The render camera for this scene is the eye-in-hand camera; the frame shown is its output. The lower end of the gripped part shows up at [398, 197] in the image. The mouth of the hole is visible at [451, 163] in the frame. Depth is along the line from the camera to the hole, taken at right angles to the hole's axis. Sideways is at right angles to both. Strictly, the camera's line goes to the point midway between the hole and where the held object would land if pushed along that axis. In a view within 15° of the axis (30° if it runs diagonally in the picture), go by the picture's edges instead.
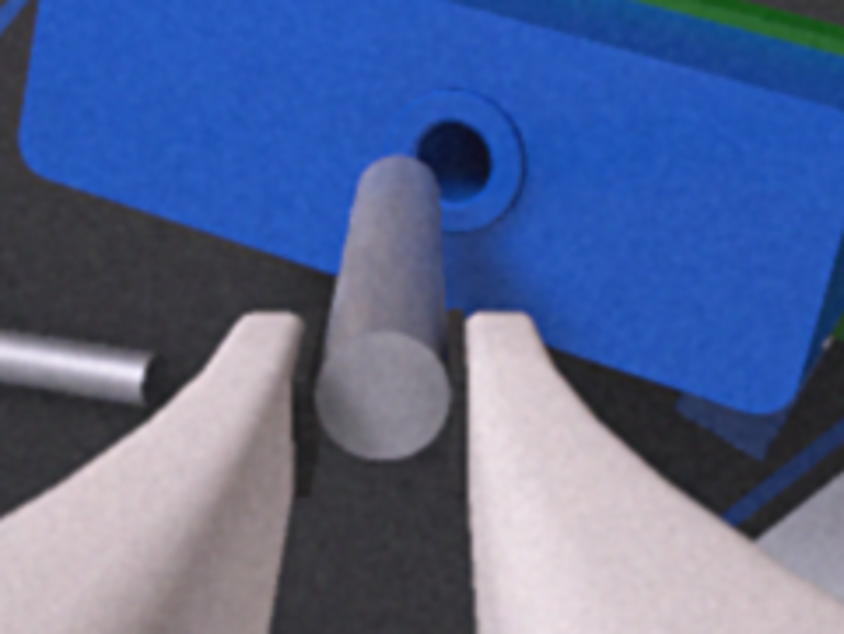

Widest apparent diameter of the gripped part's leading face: 84 px
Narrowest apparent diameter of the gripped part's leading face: 81 px
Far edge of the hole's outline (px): [417, 177]
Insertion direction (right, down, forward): [0.34, -0.17, 0.93]
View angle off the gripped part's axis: 11°
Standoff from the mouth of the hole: 12.8 mm
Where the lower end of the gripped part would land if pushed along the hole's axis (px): [436, 180]
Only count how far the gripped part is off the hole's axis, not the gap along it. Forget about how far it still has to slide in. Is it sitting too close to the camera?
No
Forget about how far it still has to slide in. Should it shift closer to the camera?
Yes
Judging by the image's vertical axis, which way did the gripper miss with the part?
Down
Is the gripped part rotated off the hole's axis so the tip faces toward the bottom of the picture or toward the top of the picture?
Up
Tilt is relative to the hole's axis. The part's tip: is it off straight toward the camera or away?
Away, by 19°.
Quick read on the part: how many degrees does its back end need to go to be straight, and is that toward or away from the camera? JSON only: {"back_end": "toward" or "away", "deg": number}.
{"back_end": "away", "deg": 19}
